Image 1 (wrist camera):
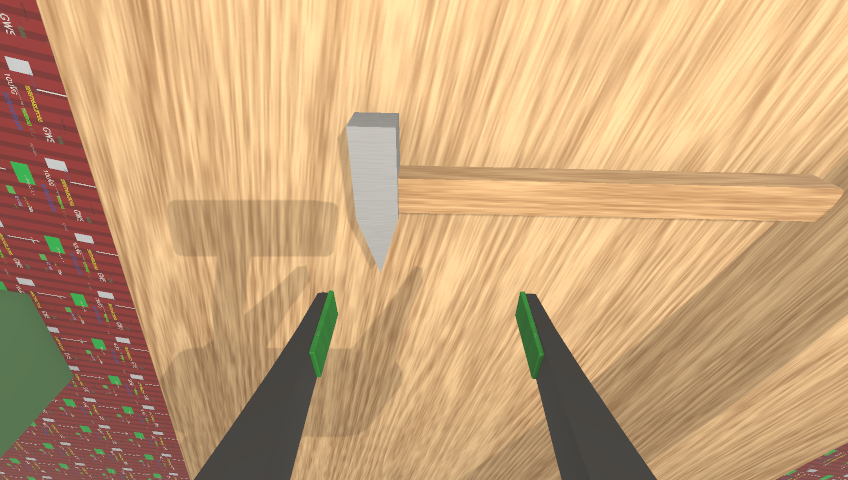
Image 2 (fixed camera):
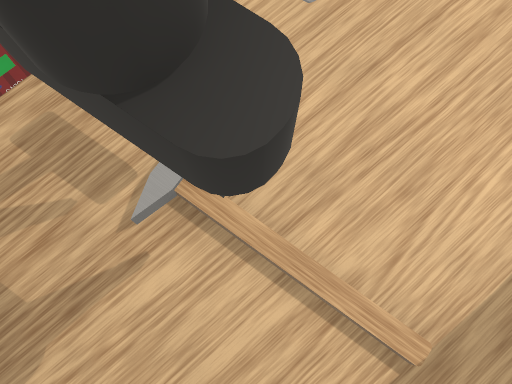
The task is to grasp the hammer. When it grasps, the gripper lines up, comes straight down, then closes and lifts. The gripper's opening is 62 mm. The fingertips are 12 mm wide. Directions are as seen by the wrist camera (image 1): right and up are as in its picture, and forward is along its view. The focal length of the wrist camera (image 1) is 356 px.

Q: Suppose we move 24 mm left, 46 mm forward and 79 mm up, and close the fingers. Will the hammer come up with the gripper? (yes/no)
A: yes
